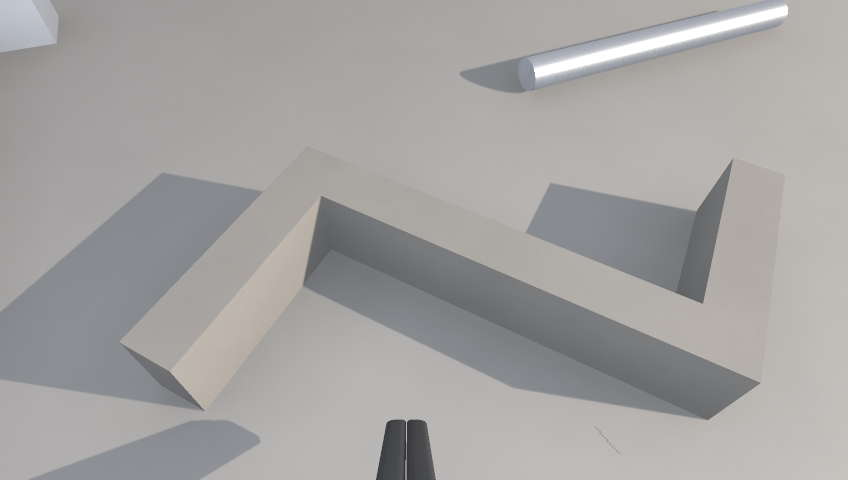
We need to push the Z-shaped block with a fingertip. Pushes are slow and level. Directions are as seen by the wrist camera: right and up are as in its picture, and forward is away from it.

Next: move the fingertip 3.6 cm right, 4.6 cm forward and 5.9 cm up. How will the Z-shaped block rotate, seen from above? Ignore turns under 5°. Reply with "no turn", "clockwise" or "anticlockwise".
no turn
